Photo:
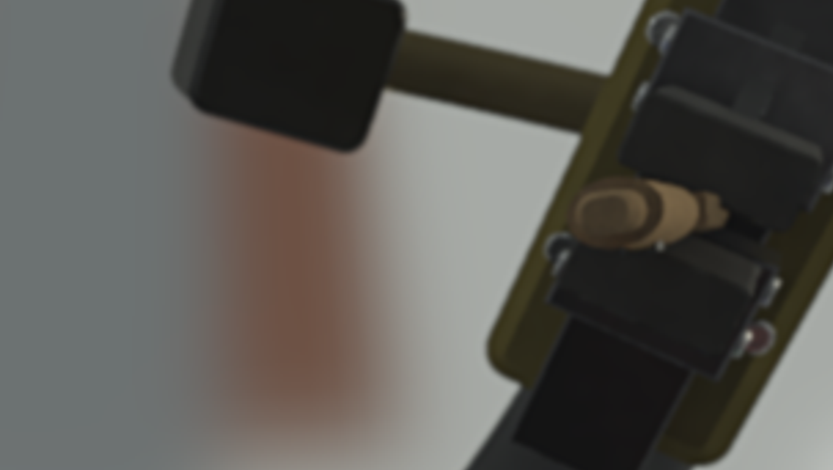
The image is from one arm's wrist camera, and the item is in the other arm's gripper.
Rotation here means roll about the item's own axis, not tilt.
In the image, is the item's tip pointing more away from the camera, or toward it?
Toward
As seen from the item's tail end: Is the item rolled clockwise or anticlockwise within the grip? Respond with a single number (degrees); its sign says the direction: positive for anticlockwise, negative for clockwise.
-31.1
